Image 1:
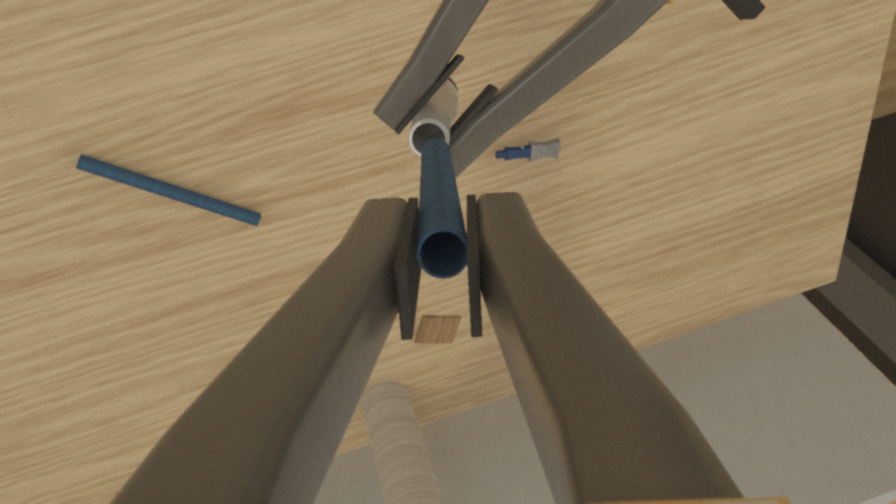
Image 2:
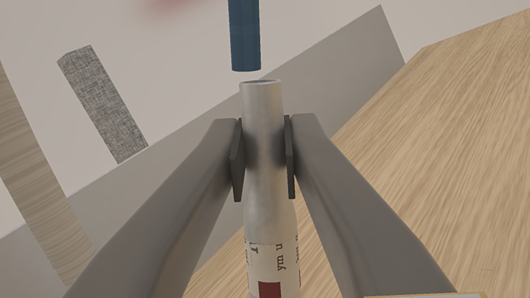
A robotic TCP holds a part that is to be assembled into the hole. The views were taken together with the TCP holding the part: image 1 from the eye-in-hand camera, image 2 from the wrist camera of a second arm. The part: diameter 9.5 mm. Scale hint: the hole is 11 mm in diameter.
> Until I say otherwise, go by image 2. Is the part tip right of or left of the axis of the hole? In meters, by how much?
Left, 0.0041 m
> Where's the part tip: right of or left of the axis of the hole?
Left
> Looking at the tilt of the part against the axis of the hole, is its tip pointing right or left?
Left
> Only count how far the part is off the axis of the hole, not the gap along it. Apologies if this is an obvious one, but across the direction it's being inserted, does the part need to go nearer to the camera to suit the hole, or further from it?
nearer
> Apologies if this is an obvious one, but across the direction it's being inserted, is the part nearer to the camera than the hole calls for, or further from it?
further
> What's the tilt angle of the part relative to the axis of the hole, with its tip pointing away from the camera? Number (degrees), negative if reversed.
7
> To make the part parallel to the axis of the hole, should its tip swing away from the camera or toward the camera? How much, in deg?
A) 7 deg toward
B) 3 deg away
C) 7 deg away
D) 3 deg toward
A
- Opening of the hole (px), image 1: x=428, y=139
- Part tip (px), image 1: x=435, y=152
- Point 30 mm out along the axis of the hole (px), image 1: x=424, y=165
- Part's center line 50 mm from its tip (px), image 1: x=438, y=182
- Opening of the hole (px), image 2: x=260, y=81
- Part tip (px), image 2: x=246, y=69
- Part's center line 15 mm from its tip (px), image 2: x=244, y=20
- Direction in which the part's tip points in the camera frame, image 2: [0.03, 0.94, 0.34]
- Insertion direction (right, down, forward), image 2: [0.07, 0.97, 0.23]
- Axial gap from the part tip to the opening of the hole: 0.0041 m
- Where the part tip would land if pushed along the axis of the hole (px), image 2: x=247, y=81
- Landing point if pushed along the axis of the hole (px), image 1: x=436, y=149
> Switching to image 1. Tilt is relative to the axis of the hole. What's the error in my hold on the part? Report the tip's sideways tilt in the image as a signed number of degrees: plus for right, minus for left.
-3°
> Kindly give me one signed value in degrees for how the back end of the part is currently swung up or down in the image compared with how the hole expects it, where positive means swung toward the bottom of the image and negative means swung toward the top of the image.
-6°
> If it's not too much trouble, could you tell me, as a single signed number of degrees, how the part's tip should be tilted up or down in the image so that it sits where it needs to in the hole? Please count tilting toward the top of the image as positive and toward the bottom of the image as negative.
+6°
